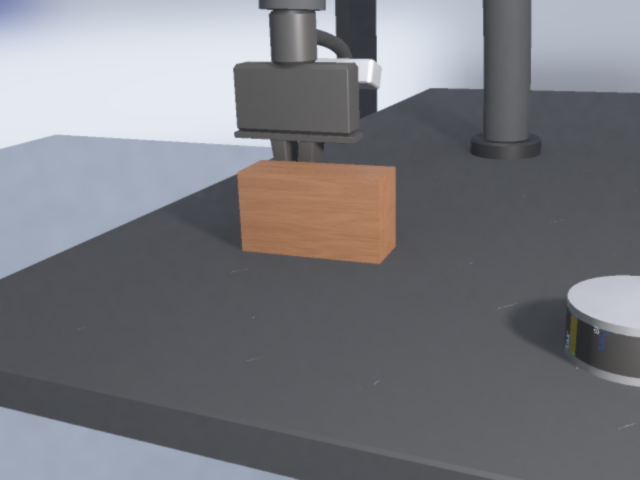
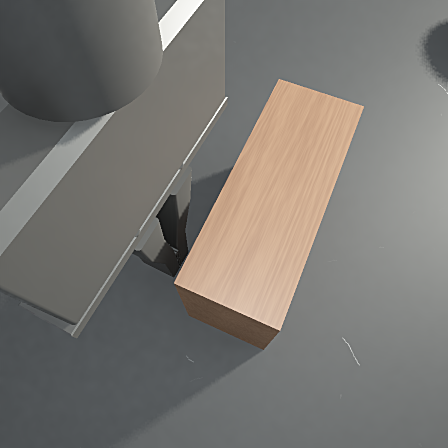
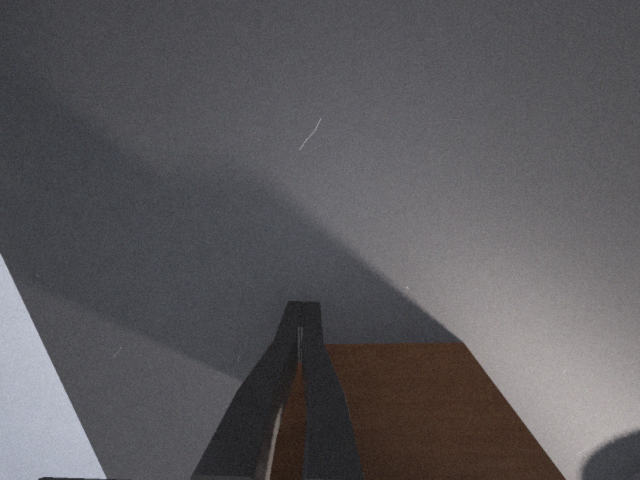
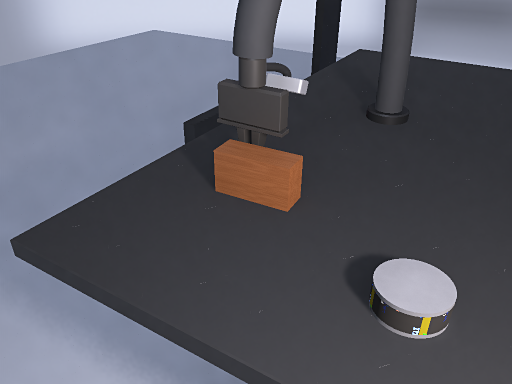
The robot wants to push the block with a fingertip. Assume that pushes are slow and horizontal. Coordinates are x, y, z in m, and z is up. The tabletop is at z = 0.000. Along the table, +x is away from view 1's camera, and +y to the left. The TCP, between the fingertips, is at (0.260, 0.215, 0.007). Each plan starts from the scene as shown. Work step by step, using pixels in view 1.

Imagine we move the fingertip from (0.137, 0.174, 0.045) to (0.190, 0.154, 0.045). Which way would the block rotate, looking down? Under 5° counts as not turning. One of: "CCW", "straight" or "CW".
Center of mass: (317, 209)
Path: (348, 217) to (370, 199)
Looking along the push, its line passes 0.045 m right of the center of mass.
Pushing on the right turns it counterclockwise.
Answer: CCW

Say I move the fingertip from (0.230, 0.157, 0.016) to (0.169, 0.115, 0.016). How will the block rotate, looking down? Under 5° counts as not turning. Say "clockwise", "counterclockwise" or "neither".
Center of mass: (317, 209)
Path: (364, 219) to (419, 239)
Looking along the push, its line passes 0.052 m left of the center of mass.
Pushing on the left turns it clockwise.
Answer: clockwise

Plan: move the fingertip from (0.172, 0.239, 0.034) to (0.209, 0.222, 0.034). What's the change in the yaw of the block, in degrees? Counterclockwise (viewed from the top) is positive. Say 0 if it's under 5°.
Center of mass: (317, 209)
Path: (269, 221) to (290, 208)
Looking along the push, its line passes 0.025 m left of the center of mass.
Pushing on the left turns it clockwise.
Answer: -26

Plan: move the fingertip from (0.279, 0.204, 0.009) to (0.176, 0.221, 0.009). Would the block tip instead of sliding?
Center of mass: (317, 209)
Path: (313, 213) to (291, 247)
The push is 0.009 m up, and the edge of the base is 0.028 m past the center of mass.
Tipping takes table friction over about 3.1, and most tables have less.
Answer: No.
